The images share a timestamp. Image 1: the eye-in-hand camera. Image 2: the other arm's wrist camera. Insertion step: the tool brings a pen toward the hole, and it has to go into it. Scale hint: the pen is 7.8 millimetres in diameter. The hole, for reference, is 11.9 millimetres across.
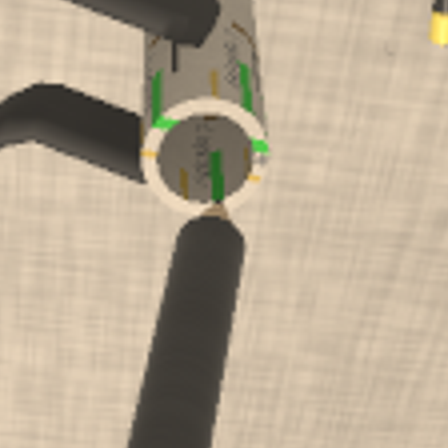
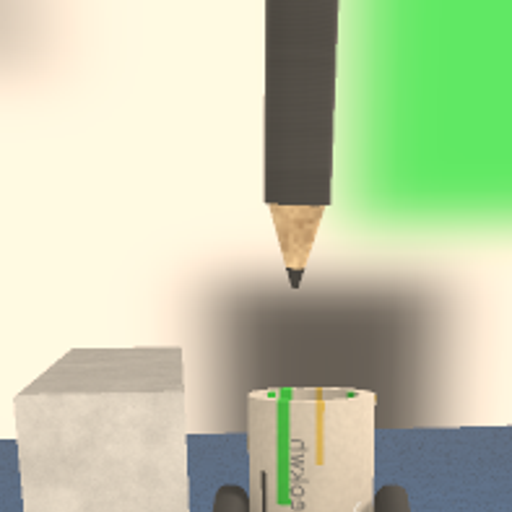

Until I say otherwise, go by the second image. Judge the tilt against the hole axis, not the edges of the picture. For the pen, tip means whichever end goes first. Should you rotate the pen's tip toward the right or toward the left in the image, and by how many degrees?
Toward the right, 1.8°

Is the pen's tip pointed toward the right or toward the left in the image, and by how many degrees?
Toward the left, 1.8°

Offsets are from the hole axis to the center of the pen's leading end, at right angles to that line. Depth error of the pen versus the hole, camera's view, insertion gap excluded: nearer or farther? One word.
farther

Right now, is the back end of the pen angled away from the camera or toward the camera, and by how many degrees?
Toward the camera, 7.7 degrees

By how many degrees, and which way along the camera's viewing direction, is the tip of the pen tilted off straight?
7.7° away from the camera

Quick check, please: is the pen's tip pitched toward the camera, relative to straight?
No

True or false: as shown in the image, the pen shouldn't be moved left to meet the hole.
True

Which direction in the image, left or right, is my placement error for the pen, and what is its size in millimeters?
Left, 2.0 mm

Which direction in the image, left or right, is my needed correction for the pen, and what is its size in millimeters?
Right, 2.0 mm
